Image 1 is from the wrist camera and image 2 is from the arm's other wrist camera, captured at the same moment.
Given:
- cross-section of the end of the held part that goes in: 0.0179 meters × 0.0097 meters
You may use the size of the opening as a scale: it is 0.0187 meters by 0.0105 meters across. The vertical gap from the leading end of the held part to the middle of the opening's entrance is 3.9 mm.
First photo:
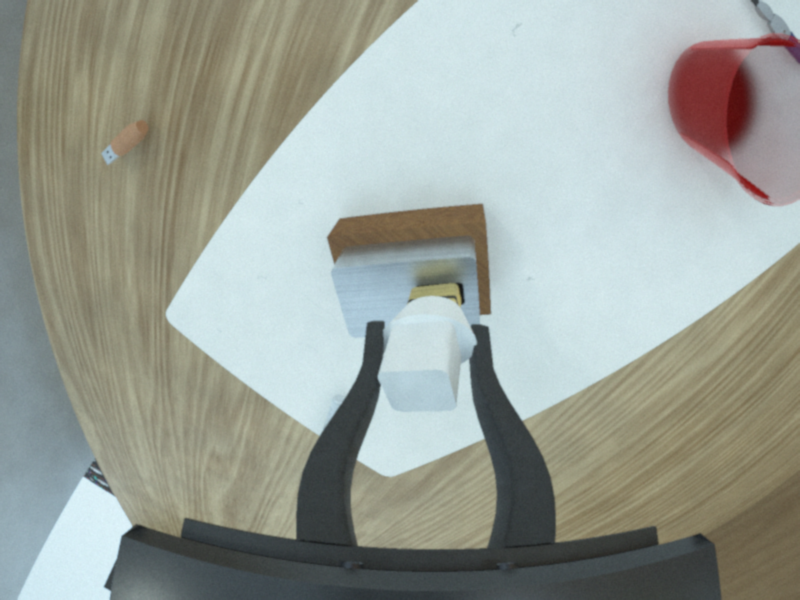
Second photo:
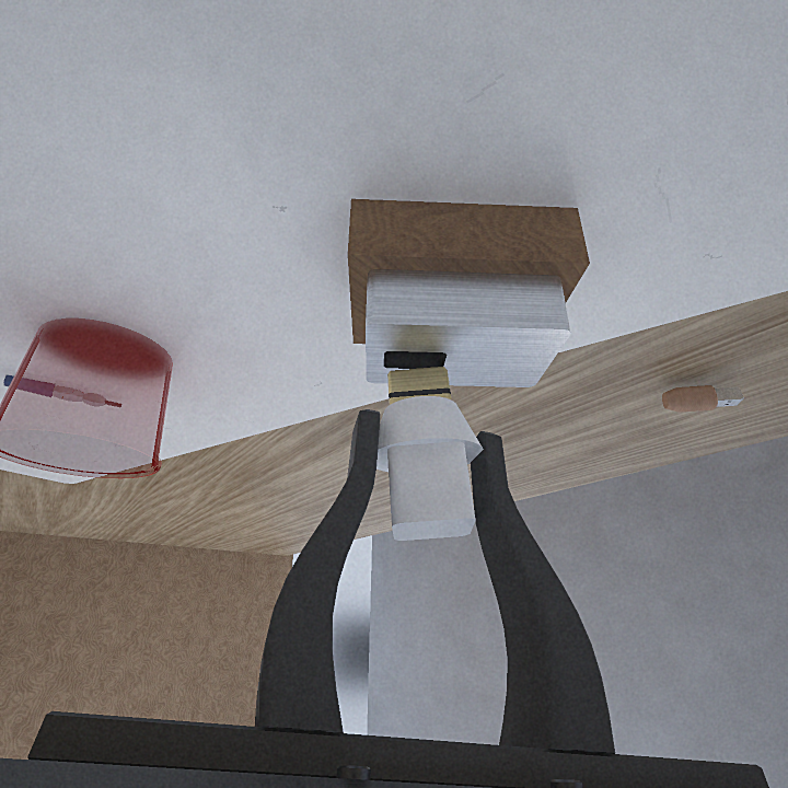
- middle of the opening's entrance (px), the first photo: [440, 295]
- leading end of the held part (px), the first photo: [436, 295]
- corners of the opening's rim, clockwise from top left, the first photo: [414, 285], [463, 282], [465, 304], [418, 307]
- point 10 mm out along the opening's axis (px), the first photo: [439, 310]
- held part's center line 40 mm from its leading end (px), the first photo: [421, 375]
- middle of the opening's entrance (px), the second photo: [414, 360]
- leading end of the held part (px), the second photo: [417, 376]
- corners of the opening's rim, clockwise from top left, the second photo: [384, 350], [447, 352], [442, 369], [383, 368]
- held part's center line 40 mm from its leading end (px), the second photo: [430, 505]
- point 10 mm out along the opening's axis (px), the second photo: [414, 390]
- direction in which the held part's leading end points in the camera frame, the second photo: [-0.06, -0.87, 0.49]
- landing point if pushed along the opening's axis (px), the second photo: [417, 365]
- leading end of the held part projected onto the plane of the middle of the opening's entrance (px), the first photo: [436, 289]

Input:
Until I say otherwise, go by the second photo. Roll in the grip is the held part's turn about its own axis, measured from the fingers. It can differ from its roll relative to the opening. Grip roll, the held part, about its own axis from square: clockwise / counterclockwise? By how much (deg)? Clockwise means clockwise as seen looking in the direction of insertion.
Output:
counterclockwise, 16°

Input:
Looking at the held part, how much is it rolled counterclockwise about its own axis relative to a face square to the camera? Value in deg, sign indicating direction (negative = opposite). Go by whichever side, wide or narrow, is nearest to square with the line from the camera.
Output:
-3

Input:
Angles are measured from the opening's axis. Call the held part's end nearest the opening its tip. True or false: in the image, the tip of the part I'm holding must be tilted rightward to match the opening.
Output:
True

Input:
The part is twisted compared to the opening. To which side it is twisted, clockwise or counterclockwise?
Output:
Counterclockwise

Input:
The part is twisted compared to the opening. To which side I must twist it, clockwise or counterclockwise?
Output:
Clockwise

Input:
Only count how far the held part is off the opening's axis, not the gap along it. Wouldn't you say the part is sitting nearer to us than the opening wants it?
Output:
No

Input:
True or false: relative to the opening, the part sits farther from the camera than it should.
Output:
True

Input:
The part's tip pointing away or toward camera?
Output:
away

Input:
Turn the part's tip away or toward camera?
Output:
toward

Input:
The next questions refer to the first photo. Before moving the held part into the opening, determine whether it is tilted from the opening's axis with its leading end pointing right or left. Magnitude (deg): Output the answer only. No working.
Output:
right, 3°

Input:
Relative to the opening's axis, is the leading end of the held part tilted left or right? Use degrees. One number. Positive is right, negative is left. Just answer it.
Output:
3
